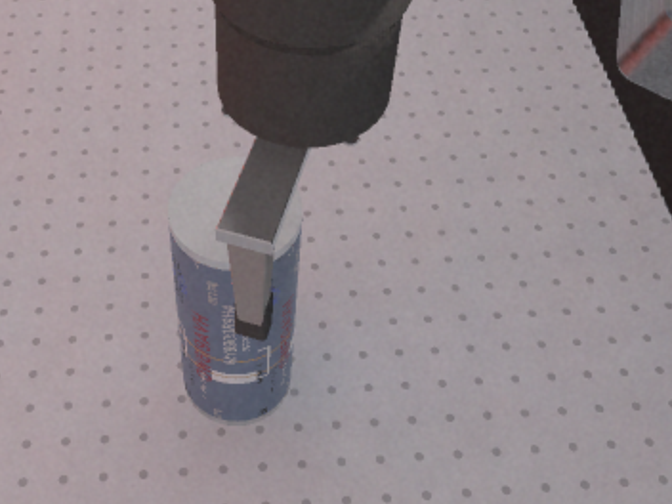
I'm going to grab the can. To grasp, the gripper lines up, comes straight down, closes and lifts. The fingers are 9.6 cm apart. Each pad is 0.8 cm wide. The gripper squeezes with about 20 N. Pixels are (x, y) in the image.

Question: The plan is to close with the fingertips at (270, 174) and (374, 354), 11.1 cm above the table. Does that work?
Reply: No
